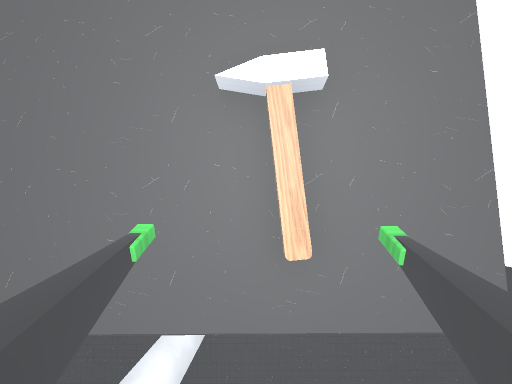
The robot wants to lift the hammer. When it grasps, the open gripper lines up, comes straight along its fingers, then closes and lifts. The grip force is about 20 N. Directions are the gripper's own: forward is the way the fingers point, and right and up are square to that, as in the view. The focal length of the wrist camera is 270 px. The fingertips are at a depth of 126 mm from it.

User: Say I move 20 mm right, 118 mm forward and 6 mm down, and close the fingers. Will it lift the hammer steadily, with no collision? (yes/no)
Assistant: no
